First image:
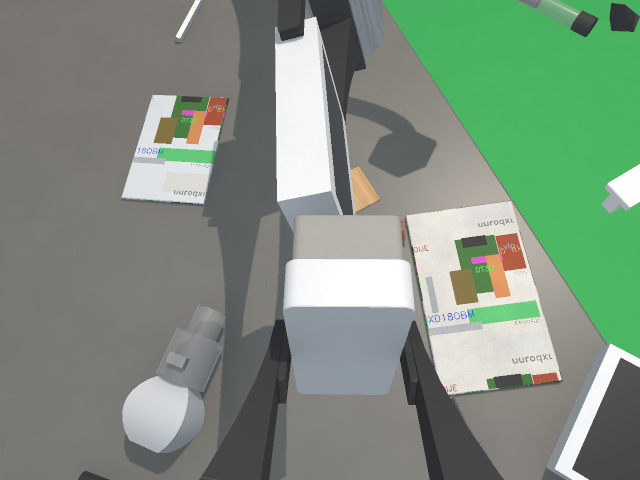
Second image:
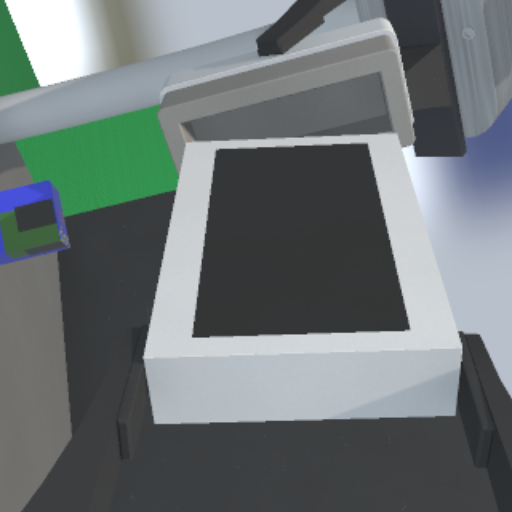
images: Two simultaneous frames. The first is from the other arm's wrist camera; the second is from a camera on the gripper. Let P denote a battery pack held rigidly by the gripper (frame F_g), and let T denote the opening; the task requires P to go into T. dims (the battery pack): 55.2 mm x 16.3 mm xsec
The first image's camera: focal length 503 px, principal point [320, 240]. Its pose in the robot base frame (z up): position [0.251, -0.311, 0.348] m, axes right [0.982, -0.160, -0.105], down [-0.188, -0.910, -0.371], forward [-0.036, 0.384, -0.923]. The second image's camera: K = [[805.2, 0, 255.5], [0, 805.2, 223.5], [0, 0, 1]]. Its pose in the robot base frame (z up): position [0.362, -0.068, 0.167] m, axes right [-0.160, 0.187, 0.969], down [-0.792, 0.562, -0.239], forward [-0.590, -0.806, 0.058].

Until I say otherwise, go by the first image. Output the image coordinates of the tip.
[325, 245]

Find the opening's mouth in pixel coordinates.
[344, 276]

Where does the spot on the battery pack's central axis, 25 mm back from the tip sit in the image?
[321, 187]

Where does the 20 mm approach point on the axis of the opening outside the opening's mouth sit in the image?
[343, 225]

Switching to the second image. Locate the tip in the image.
[291, 165]

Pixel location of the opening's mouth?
[286, 128]

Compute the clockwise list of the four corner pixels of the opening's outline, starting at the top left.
[180, 124], [379, 73], [392, 131], [199, 179]

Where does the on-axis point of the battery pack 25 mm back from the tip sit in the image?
[294, 213]

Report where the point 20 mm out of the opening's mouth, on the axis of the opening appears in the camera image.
[286, 156]

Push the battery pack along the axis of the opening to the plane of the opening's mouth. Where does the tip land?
[291, 147]

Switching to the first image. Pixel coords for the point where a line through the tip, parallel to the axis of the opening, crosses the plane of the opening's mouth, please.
[325, 276]

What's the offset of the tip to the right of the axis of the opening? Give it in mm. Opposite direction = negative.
-6.1

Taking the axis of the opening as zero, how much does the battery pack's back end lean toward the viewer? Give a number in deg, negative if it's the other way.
0

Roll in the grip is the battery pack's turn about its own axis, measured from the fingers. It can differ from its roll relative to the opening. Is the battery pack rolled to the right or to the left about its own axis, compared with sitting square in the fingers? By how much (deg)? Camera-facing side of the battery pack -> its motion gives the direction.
3° right

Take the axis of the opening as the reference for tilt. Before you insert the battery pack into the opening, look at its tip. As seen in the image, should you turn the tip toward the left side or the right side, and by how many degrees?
The left side, 4 degrees

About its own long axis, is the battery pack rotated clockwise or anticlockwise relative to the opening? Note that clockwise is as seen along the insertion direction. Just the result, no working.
clockwise

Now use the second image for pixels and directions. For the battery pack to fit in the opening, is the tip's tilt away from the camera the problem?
No

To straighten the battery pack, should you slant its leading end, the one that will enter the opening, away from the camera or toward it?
away
